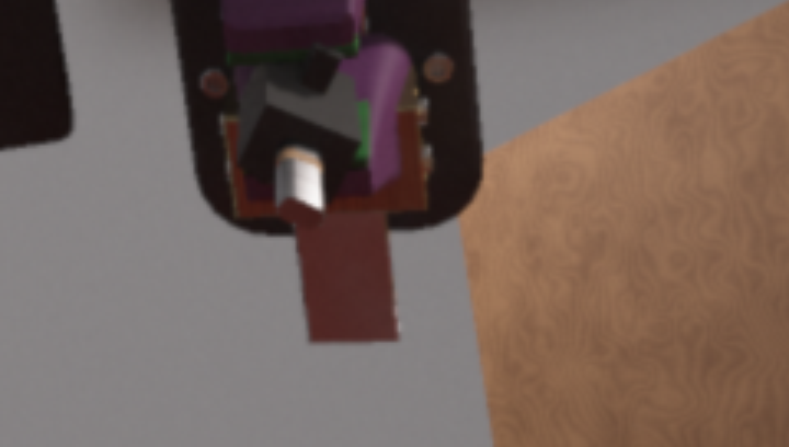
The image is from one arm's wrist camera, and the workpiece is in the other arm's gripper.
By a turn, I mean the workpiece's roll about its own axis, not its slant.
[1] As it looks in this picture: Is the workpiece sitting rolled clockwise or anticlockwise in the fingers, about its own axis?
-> clockwise
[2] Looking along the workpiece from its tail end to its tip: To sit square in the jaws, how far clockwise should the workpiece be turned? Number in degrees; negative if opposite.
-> 30
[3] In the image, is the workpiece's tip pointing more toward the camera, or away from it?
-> toward
